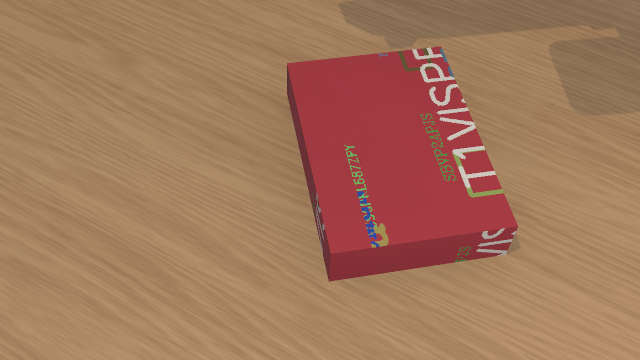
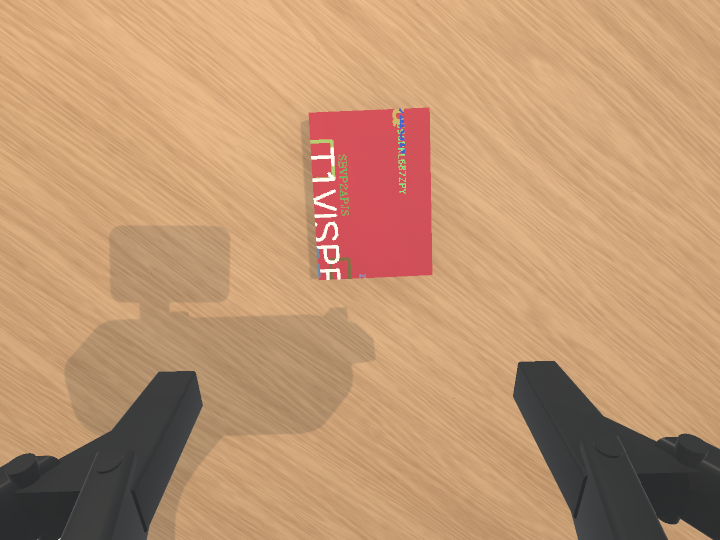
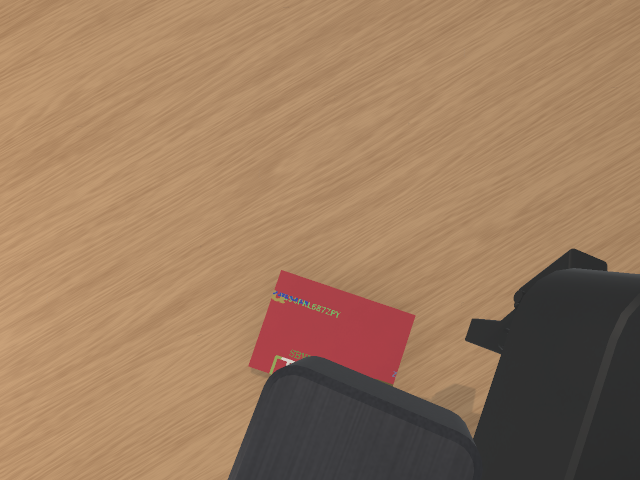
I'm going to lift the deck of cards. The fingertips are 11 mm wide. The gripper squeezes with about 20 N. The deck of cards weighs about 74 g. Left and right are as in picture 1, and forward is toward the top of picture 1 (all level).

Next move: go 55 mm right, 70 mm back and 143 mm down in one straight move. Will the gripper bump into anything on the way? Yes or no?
Yes
